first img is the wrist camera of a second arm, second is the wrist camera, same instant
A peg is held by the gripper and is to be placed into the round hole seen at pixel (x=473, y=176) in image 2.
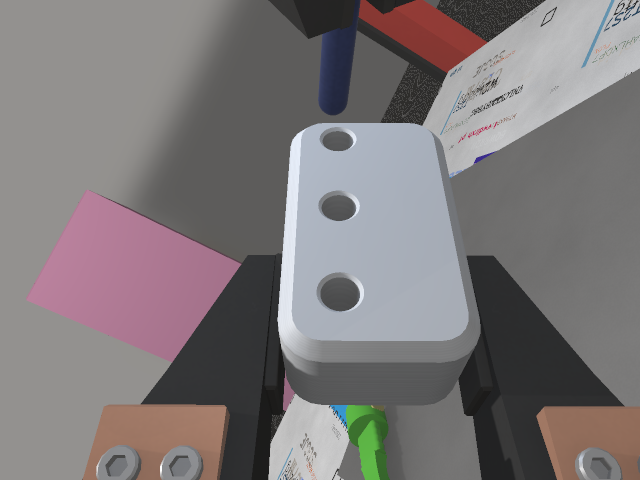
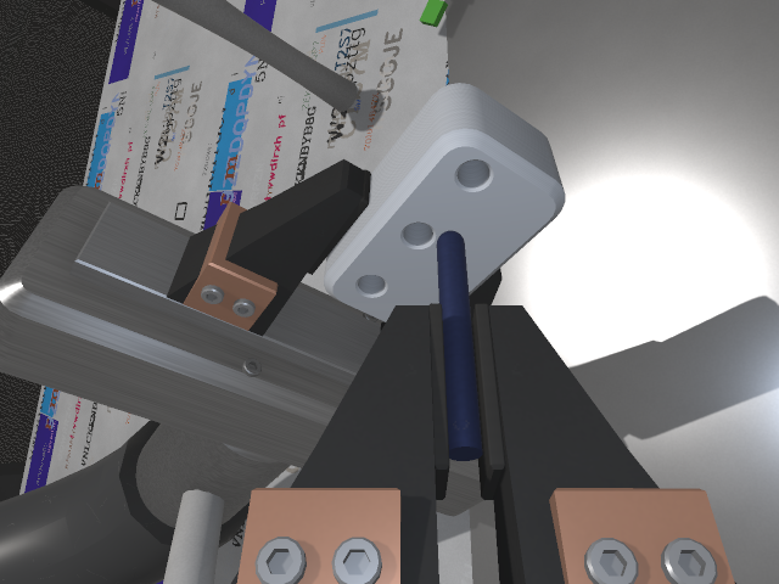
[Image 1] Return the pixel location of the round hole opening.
(338, 138)

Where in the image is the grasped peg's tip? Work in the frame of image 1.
(331, 111)

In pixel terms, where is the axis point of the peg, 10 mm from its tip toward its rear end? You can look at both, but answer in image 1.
(336, 62)

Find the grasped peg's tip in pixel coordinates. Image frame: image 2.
(449, 234)

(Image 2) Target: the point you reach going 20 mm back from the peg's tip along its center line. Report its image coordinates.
(455, 324)

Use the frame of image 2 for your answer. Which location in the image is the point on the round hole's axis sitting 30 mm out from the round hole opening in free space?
(488, 287)

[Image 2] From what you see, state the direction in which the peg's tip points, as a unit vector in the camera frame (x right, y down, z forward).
[0.01, -0.79, 0.62]

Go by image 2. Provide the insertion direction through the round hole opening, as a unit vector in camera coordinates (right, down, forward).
[0.01, -0.72, 0.70]

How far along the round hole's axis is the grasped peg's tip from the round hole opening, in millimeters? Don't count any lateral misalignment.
11.7 mm

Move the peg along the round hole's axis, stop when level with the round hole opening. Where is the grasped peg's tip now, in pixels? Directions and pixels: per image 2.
(447, 196)

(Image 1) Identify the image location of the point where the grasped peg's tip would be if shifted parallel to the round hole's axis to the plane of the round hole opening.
(331, 161)

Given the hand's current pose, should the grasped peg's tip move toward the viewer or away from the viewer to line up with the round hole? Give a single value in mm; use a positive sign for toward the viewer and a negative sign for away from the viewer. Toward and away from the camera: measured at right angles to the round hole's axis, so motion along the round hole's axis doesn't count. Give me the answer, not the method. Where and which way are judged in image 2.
3.9

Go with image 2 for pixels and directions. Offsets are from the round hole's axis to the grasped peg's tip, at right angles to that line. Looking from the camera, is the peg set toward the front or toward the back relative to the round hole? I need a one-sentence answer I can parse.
It is set toward the back.

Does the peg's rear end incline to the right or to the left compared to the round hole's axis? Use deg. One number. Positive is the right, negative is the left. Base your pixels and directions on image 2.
-1

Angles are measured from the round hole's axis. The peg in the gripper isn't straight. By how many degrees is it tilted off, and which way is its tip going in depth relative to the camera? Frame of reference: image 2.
6°, tip toward the camera

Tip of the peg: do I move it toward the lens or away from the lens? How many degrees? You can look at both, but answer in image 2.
Away from the lens, 6°

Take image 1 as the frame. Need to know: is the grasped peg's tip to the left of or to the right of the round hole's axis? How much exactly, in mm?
1.2 mm left

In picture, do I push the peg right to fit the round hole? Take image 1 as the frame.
Yes
